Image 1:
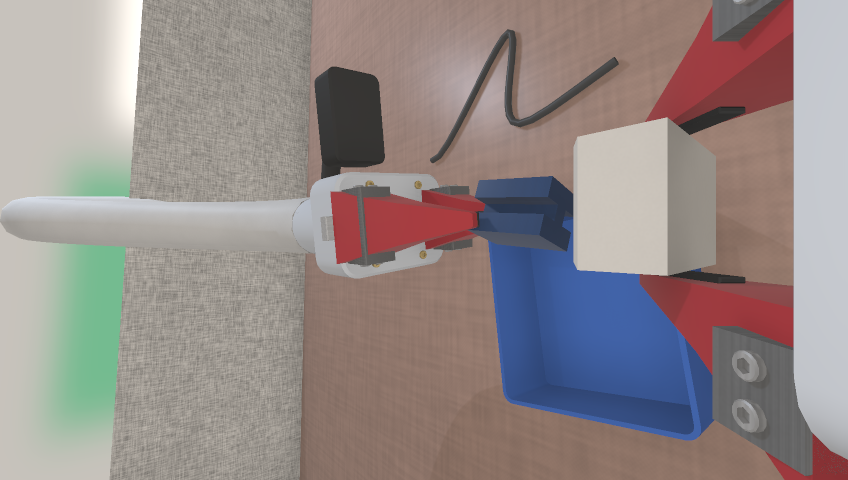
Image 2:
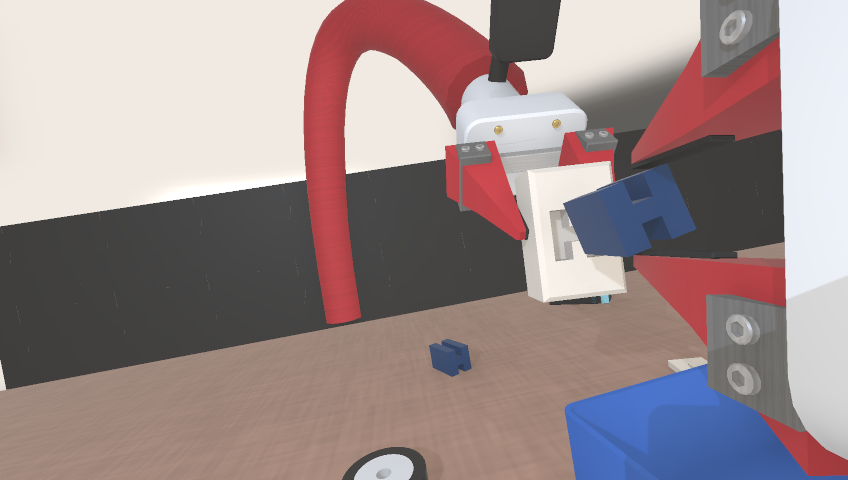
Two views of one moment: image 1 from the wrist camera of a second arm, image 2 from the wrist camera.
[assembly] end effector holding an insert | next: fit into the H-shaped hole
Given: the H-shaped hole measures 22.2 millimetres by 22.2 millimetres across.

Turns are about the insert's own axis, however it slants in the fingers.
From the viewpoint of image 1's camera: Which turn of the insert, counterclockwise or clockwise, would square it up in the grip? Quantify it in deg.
22 degrees counterclockwise

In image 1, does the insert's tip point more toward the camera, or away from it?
Toward
